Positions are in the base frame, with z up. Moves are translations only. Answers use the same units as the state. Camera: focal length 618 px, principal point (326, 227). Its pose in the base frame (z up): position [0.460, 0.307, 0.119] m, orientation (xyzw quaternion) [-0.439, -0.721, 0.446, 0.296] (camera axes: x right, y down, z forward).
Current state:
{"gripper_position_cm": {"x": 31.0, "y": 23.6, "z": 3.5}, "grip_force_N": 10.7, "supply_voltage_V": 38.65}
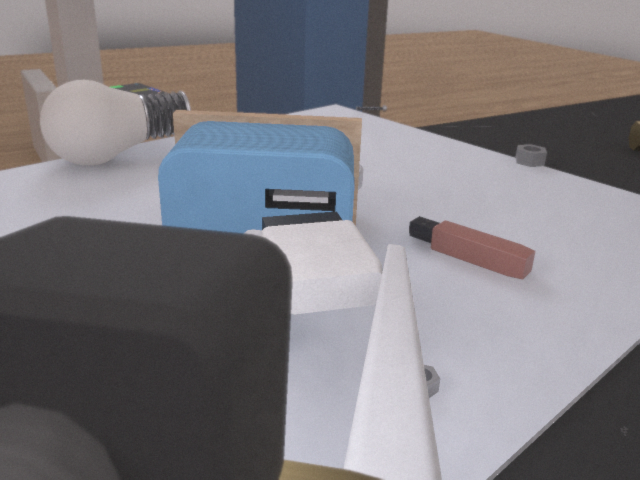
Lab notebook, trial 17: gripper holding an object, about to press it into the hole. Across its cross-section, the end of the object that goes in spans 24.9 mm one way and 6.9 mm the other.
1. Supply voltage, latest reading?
38.65 V
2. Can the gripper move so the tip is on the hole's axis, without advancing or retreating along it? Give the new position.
{"x": 31.1, "y": 23.5, "z": 3.4}
